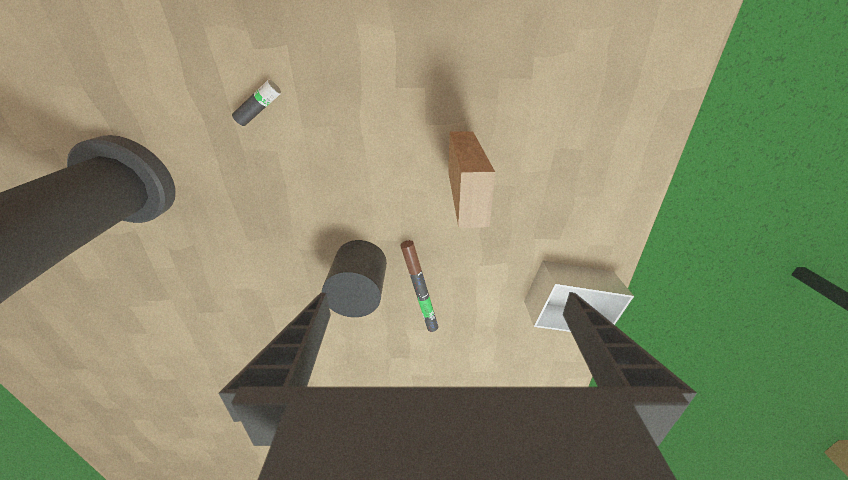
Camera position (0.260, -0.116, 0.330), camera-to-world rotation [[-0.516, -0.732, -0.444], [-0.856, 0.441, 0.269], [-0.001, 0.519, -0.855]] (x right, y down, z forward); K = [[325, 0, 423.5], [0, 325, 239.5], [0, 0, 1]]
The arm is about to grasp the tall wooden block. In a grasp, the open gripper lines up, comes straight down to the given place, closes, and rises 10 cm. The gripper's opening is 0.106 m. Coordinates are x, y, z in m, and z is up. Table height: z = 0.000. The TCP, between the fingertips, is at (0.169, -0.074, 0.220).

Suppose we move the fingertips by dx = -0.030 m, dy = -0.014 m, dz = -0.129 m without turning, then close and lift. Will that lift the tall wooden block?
Yes.

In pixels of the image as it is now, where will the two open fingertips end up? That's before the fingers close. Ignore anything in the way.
(404, 212) and (534, 212)

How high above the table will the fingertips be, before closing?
0.091 m

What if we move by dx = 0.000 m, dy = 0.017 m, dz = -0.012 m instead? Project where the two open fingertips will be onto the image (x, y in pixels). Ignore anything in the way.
(307, 301) and (522, 300)

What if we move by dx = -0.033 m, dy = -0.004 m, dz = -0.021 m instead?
(382, 313) and (577, 313)
